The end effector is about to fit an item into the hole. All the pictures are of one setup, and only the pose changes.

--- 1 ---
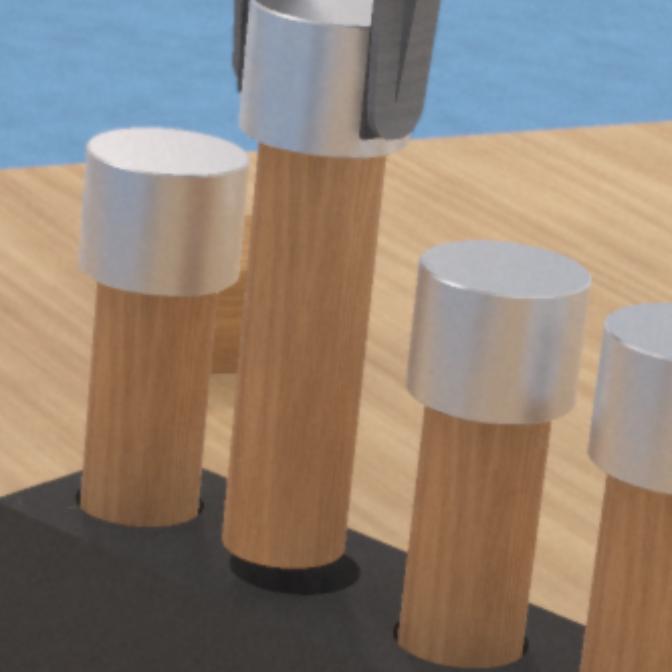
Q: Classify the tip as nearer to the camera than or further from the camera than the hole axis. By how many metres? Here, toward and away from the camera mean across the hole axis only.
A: Nearer, 0.0061 m
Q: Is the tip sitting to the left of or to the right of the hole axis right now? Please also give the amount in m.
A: Left, 0.0030 m
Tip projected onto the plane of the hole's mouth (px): (280, 577)

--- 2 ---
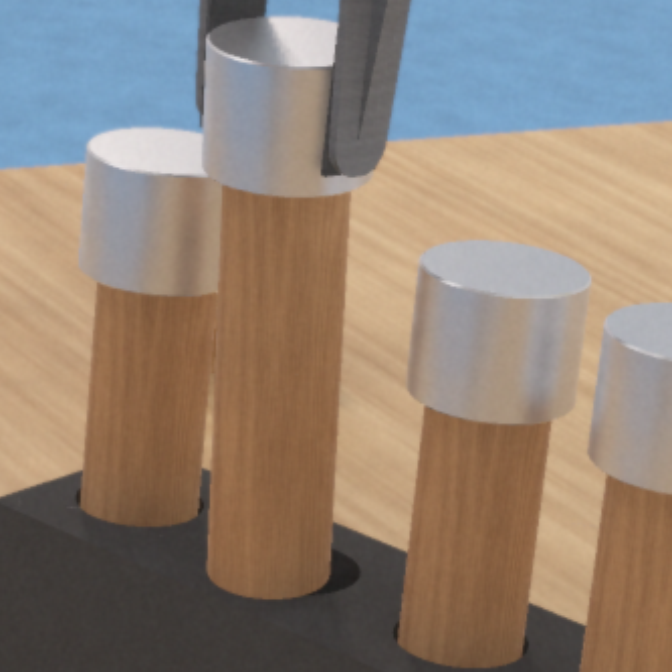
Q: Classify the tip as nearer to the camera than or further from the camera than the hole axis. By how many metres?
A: Nearer, 0.0057 m
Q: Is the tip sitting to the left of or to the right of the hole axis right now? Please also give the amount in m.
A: Left, 0.0056 m
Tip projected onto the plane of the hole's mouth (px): (268, 575)

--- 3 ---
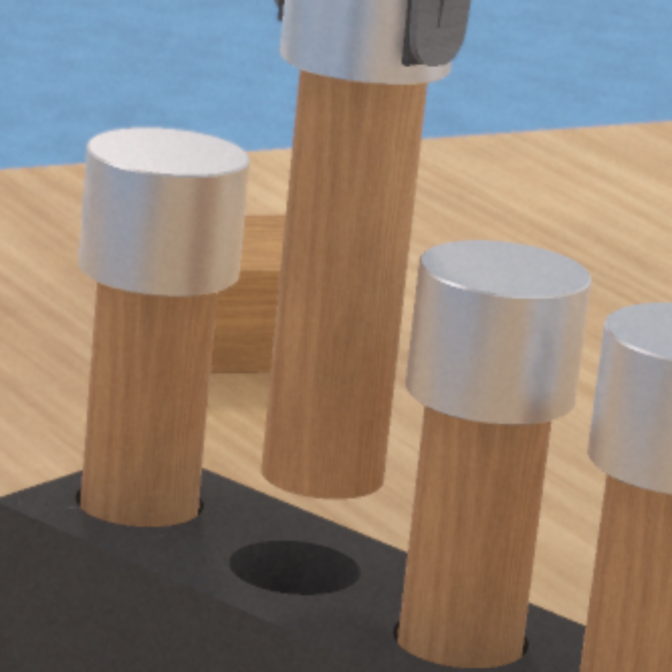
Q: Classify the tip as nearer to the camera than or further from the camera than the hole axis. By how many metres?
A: Nearer, 0.0033 m
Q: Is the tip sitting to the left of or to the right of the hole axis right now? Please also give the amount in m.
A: Right, 0.0040 m
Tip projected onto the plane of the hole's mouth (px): (312, 575)

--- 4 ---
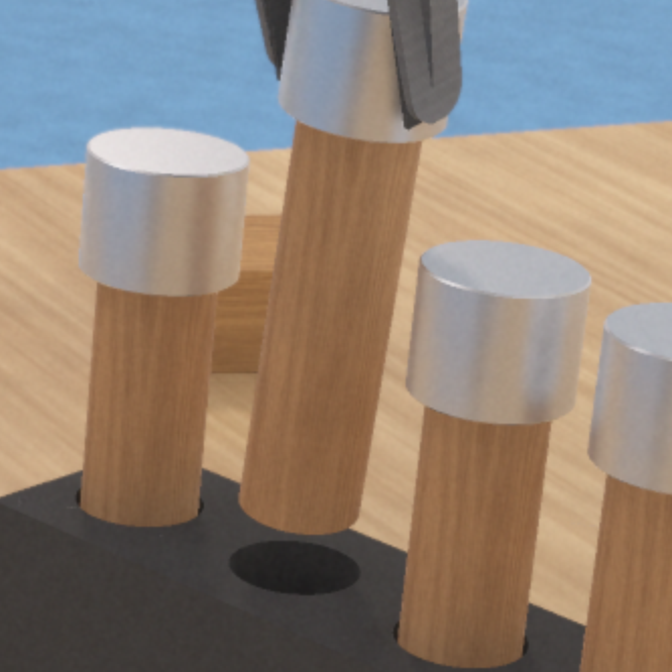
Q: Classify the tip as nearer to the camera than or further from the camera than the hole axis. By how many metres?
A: Further, 0.0020 m
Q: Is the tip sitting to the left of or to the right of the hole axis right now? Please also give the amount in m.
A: Left, 0.0004 m
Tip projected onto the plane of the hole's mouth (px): (293, 563)

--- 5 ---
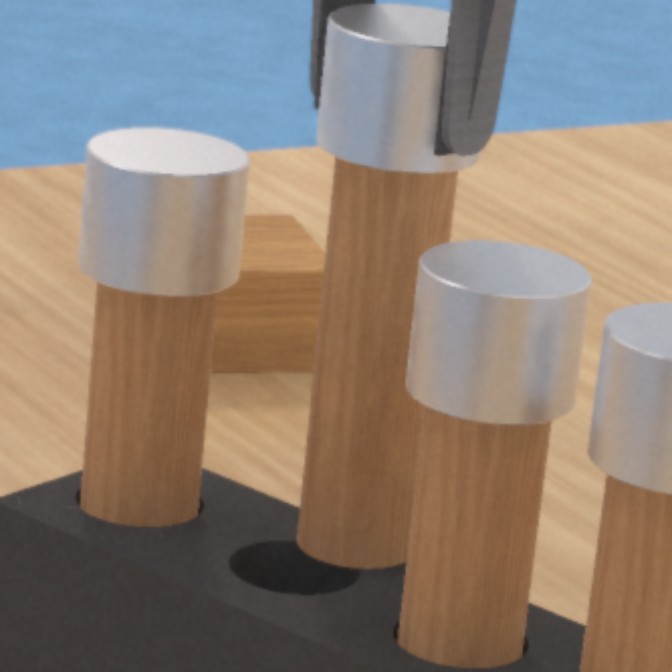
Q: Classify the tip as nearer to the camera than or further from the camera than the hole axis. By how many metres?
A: Further, 0.0145 m
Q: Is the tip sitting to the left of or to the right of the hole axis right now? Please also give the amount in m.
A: Right, 0.0129 m
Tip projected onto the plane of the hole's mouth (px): (355, 546)

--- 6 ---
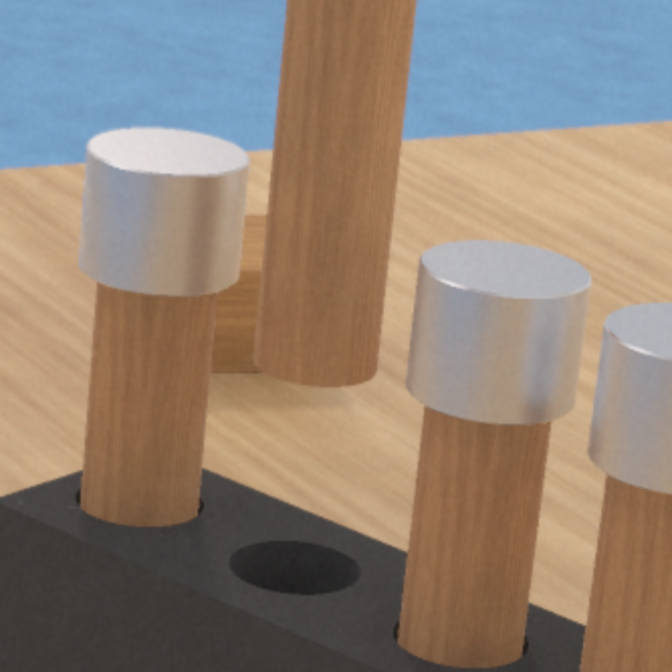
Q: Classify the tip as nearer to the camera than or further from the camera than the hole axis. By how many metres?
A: 0.0000 m
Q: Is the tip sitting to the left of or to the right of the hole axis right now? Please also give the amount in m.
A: 0.0000 m
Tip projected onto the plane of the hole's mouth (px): (294, 567)
